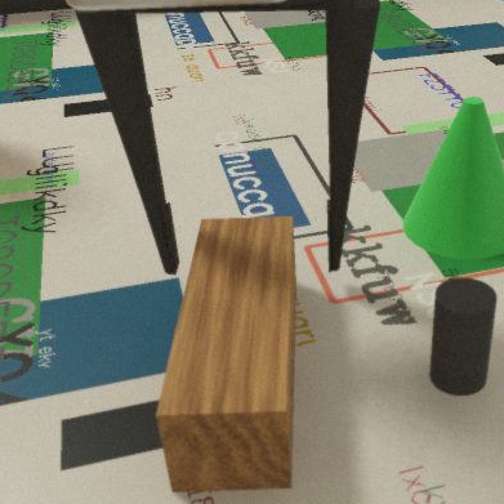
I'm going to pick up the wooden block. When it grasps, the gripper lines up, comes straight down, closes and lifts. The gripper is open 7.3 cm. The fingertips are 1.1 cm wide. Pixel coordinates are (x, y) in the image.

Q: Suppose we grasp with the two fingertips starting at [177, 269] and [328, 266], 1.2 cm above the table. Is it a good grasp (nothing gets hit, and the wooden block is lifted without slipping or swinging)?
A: Yes.
